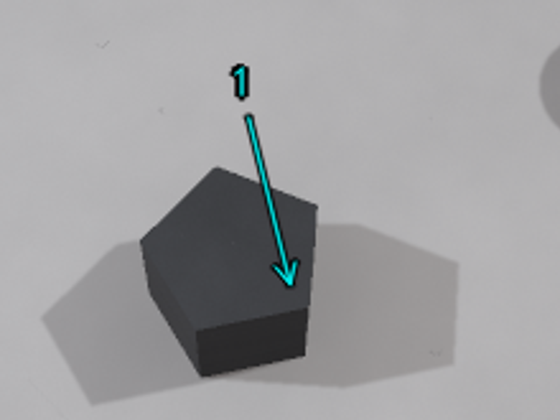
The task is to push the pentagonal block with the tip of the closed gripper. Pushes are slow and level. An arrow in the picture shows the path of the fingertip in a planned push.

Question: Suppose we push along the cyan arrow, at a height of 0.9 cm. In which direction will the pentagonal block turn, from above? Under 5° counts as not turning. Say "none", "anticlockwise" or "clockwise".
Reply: clockwise

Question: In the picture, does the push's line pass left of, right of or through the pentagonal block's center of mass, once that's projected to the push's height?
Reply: Right of it

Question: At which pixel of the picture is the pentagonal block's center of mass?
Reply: [236, 276]

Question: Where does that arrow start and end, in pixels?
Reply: From [248, 117] to [290, 284]
